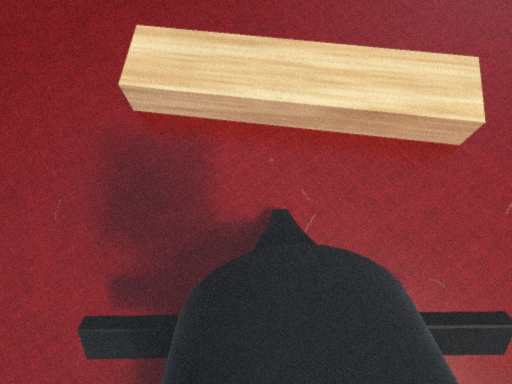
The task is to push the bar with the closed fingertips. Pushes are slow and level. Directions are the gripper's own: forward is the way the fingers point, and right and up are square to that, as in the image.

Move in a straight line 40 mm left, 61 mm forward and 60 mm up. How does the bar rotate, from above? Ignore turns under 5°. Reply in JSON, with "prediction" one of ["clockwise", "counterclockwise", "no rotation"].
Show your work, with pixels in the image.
The push goes from [280, 217] to [199, 64].
In the image, it goes mostly up.
The center of mass is at [298, 84].
The push's line passes left of the center of mass.
Pushing up, left of the center of mass, turns it clockwise.
Answer: {"prediction": "clockwise"}

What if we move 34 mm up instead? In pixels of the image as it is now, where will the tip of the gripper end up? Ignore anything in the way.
[281, 146]

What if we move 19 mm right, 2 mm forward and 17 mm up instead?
[325, 181]
